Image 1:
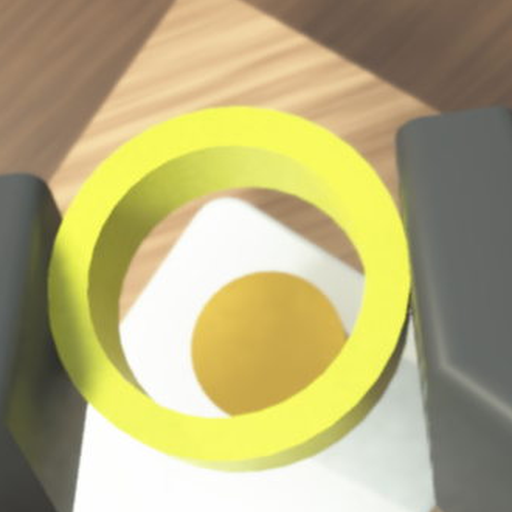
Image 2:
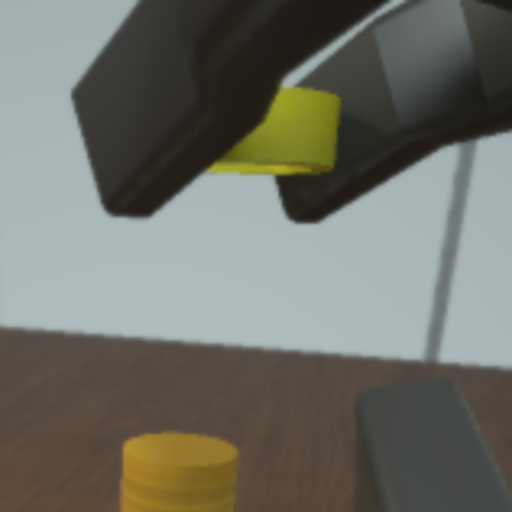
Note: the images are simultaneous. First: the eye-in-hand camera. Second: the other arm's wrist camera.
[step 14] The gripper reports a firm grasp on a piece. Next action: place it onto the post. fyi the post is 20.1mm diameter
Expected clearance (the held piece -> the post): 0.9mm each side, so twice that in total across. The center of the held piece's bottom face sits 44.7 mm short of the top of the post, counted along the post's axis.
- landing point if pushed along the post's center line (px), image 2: [216, 451]

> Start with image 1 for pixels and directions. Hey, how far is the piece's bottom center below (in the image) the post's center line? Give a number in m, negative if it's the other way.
+0.0041
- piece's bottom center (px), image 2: [238, 168]
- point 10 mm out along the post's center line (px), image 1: [253, 333]
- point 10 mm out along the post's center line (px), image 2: [184, 392]

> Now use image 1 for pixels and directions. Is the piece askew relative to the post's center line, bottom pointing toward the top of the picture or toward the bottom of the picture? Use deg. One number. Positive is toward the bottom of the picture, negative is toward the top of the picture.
+2.7

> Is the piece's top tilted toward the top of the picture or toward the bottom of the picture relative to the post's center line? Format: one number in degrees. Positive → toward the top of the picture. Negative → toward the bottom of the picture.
+2.7
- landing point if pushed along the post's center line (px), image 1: [303, 377]
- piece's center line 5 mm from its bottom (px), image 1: [232, 291]
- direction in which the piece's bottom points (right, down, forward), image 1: [0.18, 0.23, 0.96]
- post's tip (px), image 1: [266, 346]
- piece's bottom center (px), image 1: [242, 307]
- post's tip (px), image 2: [180, 448]
